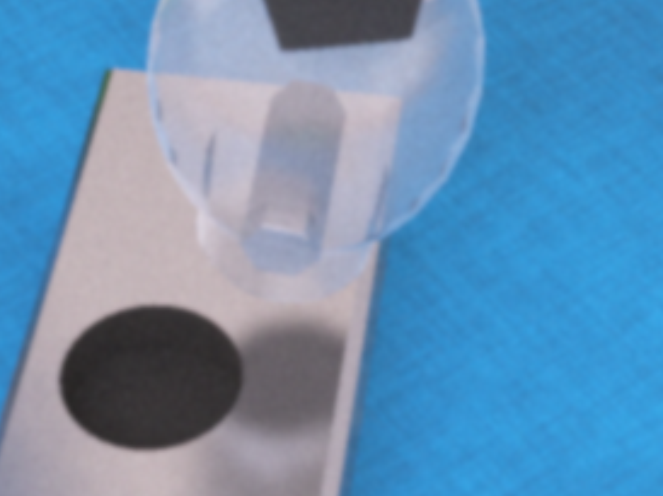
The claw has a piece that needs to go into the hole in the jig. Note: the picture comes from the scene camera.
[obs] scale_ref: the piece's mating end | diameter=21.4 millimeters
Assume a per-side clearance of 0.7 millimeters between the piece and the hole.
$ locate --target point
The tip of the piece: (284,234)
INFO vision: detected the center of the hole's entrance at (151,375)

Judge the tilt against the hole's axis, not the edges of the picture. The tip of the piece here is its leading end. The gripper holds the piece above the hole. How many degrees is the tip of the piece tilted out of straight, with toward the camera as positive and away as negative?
-4°
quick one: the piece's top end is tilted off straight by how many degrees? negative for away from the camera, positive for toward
+4°
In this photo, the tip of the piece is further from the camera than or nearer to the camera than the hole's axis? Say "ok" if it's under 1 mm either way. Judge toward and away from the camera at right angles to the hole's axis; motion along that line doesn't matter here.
further
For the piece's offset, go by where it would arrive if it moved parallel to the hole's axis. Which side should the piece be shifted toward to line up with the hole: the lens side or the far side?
the lens side
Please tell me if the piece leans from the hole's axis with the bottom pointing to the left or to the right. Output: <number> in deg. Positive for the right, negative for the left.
-7
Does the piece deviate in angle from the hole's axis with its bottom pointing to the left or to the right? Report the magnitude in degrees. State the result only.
left, 7°
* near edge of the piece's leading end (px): (290,302)
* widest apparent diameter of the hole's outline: 185 px
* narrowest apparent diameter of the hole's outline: 145 px
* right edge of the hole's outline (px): (243,369)
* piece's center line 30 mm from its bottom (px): (316,61)
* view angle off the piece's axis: 39°
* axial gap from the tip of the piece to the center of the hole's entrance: 0.0140 m
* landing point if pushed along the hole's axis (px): (286,308)
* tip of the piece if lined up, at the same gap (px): (142,303)
